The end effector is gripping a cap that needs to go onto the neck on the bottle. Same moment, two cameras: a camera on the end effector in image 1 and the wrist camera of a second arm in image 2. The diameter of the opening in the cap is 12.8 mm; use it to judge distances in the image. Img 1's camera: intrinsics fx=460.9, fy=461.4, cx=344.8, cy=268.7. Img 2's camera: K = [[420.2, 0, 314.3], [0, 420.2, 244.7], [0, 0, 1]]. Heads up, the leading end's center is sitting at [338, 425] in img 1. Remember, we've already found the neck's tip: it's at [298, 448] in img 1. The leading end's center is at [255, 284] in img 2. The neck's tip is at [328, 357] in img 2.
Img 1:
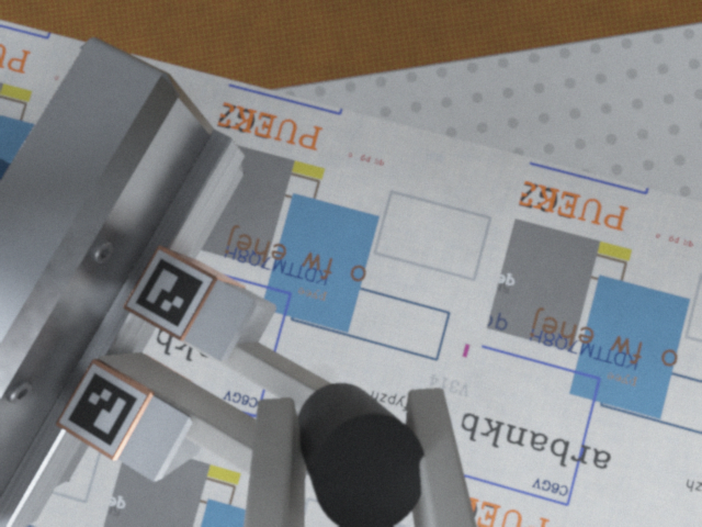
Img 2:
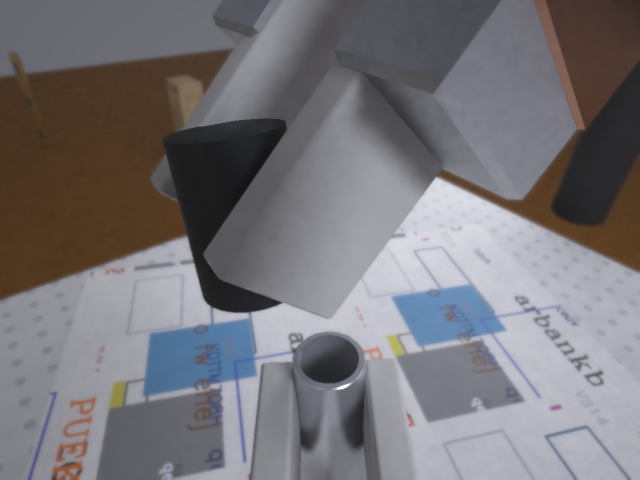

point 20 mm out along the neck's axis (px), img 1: [287, 481]
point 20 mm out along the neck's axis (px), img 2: [325, 264]
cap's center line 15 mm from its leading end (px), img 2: [237, 193]
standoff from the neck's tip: 13.2 mm
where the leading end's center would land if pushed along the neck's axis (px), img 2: [265, 341]
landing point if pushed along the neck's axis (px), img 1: [339, 411]
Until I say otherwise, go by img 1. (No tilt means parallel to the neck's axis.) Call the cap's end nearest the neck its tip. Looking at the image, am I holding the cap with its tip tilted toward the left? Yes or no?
Yes
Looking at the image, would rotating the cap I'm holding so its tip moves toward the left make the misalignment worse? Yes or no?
Yes
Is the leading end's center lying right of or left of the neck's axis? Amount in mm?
right, 8.9 mm
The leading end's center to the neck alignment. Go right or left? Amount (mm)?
left, 8.9 mm
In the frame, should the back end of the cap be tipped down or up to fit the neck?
up
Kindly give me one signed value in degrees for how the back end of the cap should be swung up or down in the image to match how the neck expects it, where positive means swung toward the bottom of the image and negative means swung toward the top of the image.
-2°
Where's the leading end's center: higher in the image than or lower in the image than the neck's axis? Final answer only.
higher
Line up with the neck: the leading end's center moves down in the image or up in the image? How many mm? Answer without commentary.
down, 7.8 mm
